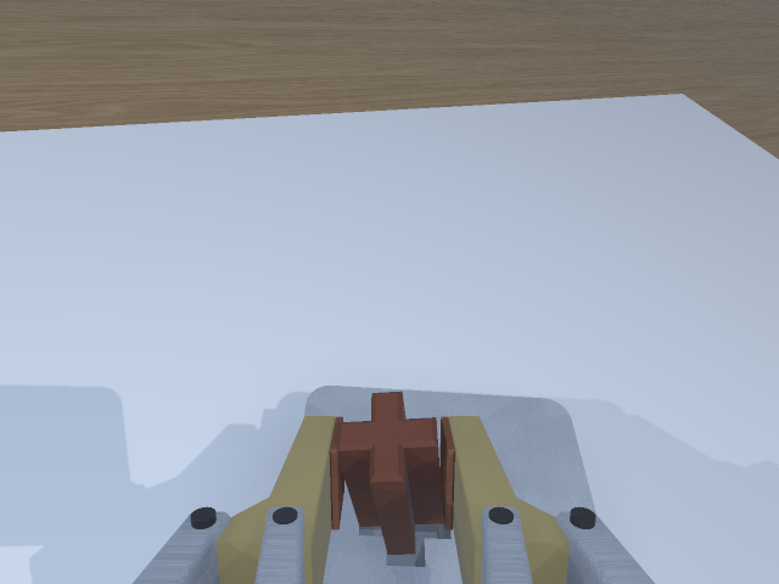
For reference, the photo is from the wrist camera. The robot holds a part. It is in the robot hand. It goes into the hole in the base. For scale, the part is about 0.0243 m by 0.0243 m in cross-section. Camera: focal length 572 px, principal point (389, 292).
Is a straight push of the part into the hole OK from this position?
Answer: No. Swing the part's back end 11 degrees right and 3 degrees to the far side, pivoting on its tip. Move the part 1.4 mm right and 1.5 mm to the far side. Then slide it straight in.
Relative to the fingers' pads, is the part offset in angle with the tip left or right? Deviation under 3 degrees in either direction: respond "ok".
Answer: Right
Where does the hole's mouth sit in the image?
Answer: (404, 518)
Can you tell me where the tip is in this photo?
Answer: (401, 513)
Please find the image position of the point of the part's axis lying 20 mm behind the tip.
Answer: (395, 481)
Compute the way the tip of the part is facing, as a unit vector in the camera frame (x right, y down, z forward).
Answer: [0.09, 0.70, 0.70]
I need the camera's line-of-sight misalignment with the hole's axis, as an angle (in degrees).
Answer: 25
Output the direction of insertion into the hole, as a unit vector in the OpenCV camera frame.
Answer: [-0.10, 0.70, 0.70]
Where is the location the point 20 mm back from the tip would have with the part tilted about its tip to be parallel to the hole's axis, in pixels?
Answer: (410, 481)
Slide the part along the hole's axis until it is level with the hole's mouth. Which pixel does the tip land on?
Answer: (399, 521)
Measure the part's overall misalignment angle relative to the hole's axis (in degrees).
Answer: 11
